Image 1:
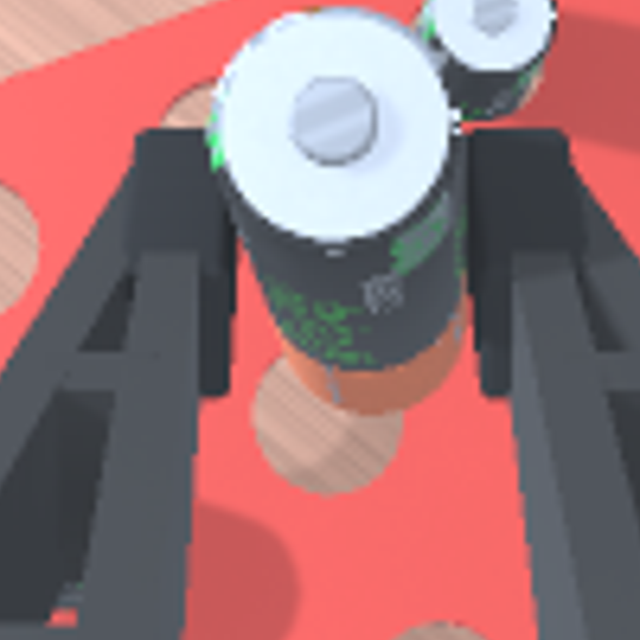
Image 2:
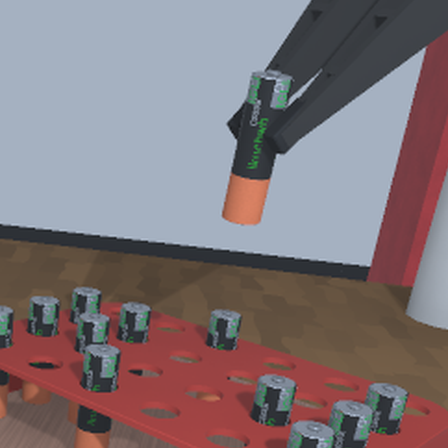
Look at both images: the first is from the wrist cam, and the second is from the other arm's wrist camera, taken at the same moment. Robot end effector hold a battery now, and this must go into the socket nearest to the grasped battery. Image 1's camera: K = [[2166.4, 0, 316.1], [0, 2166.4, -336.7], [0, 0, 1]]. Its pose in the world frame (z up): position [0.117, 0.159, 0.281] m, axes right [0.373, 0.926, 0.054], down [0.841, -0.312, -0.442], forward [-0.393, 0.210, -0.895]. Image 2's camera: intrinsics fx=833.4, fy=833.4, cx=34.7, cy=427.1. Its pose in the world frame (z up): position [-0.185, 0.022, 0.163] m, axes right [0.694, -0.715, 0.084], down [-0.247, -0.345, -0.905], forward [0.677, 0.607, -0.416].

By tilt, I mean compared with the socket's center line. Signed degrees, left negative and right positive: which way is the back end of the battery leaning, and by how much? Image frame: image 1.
-7°
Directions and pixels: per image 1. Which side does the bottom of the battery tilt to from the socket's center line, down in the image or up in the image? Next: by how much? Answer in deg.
Down, 3°
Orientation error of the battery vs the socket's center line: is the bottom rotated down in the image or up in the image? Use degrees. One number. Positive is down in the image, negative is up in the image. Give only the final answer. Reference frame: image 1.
3
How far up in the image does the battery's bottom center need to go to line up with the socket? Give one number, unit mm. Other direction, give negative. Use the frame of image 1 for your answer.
1.9
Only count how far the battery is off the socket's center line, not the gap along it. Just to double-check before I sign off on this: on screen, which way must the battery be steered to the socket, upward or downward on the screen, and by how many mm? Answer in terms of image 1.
Upward, 1.9 mm
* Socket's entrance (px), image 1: [329, 413]
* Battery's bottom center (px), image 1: [372, 318]
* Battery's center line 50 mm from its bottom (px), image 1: [334, 124]
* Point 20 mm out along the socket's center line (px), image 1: [341, 386]
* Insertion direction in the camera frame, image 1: [-0.05, 0.44, 0.90]
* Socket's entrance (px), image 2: [203, 392]
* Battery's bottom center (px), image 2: [240, 219]
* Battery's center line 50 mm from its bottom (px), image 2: [273, 75]
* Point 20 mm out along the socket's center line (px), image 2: [212, 345]
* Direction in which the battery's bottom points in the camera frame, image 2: [-0.09, 0.84, 0.53]
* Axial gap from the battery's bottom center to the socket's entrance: 69.7 mm
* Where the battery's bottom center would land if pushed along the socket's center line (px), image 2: [208, 393]
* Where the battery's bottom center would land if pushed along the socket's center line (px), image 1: [321, 432]
